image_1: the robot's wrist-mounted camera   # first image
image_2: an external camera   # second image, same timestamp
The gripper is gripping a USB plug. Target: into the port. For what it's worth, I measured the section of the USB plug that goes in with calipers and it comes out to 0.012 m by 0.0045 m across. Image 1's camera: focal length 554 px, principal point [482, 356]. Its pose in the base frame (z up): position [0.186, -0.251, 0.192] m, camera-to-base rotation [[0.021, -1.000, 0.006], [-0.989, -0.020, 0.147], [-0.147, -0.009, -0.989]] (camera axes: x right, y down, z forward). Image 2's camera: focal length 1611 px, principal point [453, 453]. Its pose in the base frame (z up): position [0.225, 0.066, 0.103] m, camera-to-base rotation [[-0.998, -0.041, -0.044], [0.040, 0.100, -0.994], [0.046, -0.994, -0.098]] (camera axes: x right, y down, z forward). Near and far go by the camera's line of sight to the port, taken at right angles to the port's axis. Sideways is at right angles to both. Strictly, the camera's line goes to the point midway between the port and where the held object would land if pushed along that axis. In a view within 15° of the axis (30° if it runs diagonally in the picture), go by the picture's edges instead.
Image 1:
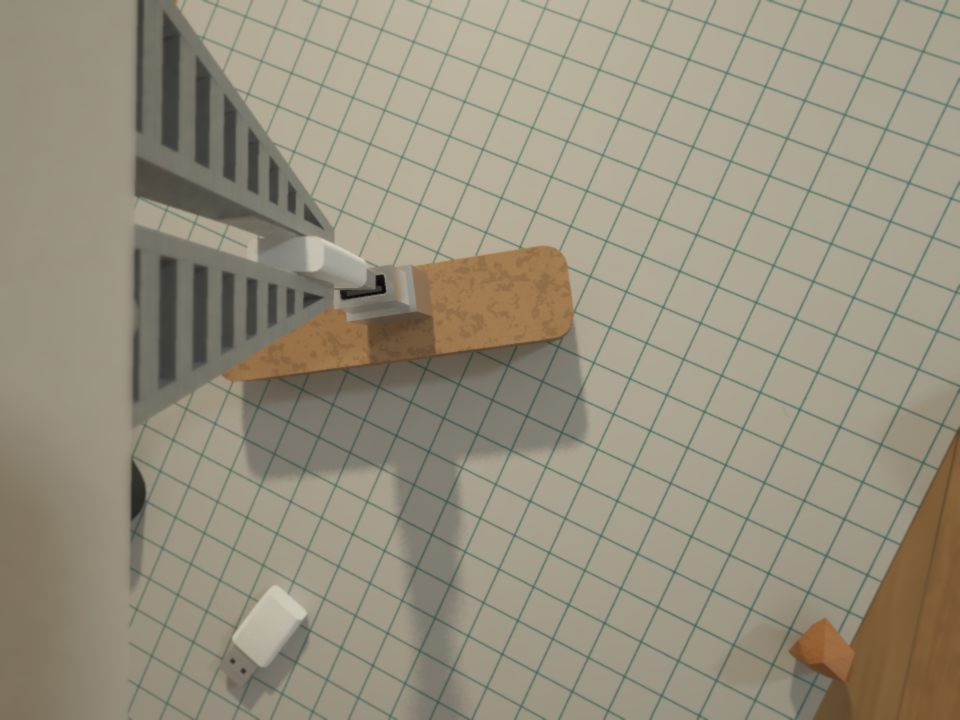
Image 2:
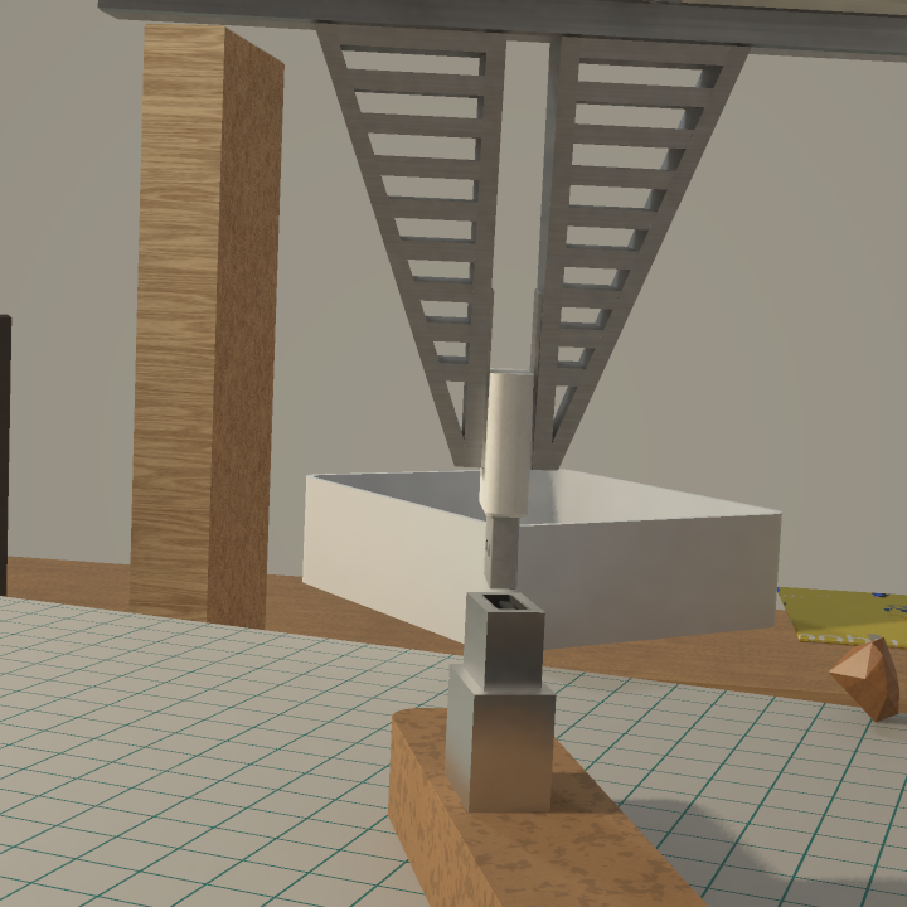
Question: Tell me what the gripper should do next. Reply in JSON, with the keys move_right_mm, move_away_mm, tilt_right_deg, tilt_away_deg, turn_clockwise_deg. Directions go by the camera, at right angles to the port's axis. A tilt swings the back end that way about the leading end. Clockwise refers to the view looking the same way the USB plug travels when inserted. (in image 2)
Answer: {"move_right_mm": 1.0, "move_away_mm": 1.2, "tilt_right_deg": 0, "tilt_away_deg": 1, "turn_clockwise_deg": -8}
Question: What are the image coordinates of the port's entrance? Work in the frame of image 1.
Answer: [362, 287]
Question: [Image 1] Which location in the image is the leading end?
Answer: [353, 281]
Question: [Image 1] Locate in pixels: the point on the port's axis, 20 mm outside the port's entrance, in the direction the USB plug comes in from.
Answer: [330, 275]
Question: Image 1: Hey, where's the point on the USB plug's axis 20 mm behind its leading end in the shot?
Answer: [318, 267]
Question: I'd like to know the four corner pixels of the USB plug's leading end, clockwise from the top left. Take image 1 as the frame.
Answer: [331, 272], [375, 272], [375, 289], [331, 290]
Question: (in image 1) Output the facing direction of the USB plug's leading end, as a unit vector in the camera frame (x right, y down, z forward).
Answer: [0.15, 0.02, 0.99]
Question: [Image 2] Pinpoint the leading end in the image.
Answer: [499, 582]
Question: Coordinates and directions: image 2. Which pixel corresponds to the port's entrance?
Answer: [504, 602]
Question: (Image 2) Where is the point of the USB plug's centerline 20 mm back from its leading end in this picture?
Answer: [505, 462]
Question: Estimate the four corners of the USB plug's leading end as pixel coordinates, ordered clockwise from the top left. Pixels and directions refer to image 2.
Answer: [483, 575], [510, 576], [516, 589], [489, 588]
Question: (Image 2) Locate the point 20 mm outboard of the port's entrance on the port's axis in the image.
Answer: [510, 482]
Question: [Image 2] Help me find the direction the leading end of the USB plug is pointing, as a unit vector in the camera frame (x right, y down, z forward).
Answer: [-0.04, 0.99, 0.11]
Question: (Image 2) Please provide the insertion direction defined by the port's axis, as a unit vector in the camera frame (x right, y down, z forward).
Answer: [-0.05, 0.99, 0.10]
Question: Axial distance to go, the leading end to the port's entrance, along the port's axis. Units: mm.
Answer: 3.5 mm
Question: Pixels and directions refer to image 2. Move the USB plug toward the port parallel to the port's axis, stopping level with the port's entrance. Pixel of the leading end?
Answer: [498, 603]
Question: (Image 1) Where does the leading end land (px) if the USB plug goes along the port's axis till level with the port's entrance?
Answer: [358, 283]
